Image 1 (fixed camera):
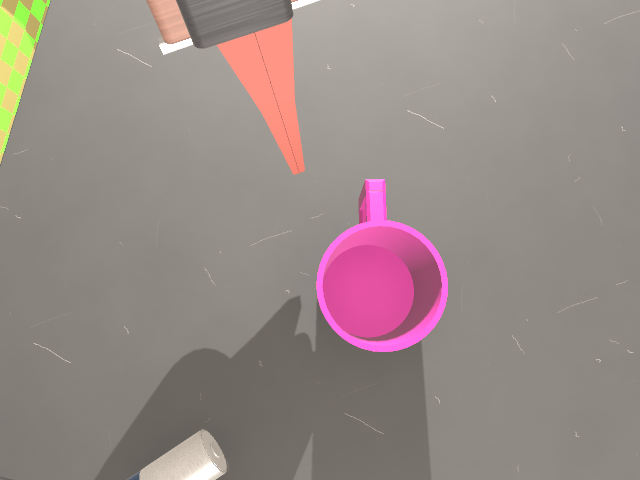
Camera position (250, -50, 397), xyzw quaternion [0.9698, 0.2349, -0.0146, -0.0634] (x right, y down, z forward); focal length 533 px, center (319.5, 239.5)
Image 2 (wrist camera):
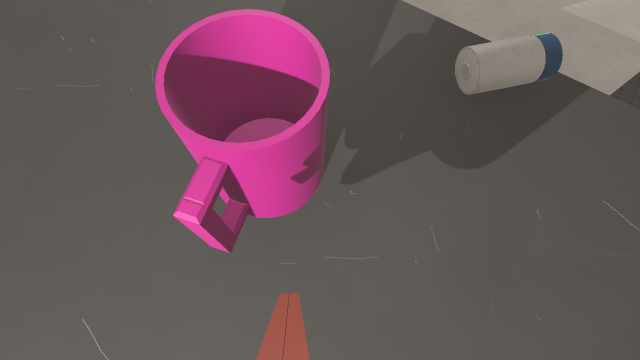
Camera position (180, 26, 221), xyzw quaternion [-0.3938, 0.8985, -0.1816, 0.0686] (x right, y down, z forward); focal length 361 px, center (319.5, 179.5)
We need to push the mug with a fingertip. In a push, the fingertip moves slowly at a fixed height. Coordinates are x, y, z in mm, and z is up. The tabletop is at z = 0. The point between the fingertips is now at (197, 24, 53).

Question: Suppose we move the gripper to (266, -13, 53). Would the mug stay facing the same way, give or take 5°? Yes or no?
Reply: Yes
